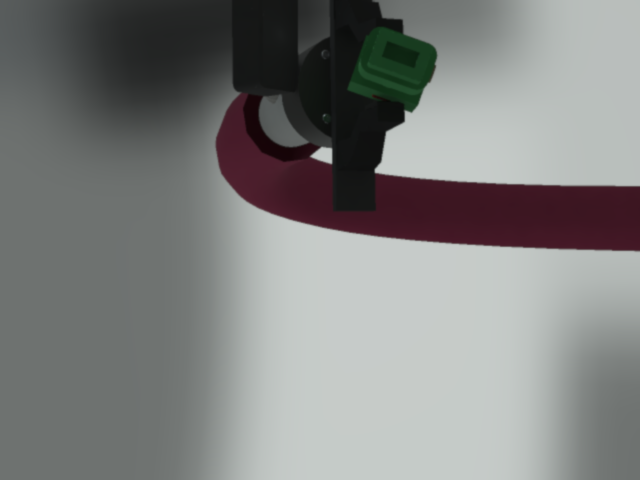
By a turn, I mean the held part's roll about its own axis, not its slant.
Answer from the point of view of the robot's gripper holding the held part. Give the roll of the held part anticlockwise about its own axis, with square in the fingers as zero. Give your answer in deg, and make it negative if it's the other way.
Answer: 20
